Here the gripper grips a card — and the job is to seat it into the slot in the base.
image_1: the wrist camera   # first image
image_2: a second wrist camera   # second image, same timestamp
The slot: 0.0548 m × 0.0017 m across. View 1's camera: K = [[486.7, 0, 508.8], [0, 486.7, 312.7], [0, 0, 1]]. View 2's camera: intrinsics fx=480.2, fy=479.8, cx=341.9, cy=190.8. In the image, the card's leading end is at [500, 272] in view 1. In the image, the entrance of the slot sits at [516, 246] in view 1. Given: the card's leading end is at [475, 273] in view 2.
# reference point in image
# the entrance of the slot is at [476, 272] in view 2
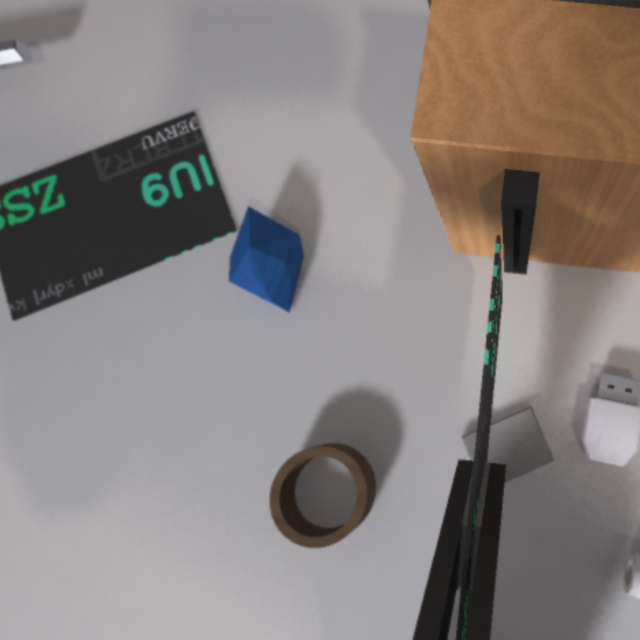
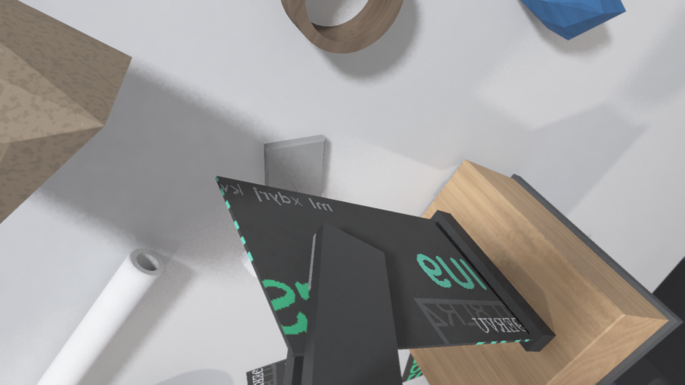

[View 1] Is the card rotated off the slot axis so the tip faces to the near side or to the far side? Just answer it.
far side

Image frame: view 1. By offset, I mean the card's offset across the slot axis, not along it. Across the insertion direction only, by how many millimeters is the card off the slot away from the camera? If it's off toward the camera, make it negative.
-5 mm

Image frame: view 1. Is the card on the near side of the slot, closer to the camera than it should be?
Yes

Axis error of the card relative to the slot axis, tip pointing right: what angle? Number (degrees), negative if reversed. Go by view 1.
-1

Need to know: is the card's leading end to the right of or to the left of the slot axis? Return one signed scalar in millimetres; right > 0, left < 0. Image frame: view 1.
-4

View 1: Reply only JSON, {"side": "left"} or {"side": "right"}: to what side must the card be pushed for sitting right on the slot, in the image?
{"side": "right"}

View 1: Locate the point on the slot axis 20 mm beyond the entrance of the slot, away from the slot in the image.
[509, 315]

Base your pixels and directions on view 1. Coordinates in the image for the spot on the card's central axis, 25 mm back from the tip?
[491, 364]

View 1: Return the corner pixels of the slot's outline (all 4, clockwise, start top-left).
[514, 210], [522, 210], [517, 271], [512, 270]

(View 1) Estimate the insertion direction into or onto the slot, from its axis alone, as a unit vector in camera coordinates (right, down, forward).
[0.11, -0.98, 0.17]

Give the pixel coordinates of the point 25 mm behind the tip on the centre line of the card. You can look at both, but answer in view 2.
[427, 268]

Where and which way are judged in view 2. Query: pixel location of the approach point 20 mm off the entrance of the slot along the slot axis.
[440, 265]

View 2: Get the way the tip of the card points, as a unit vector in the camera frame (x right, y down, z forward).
[0.75, 0.17, 0.64]

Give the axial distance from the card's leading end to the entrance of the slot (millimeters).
9

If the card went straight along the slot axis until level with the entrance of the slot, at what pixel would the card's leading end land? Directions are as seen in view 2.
[492, 276]

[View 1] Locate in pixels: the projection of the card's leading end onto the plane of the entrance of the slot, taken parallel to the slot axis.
[504, 239]

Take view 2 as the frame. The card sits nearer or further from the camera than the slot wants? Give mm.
Nearer, 6 mm.

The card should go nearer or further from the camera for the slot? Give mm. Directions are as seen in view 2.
Further, 6 mm.
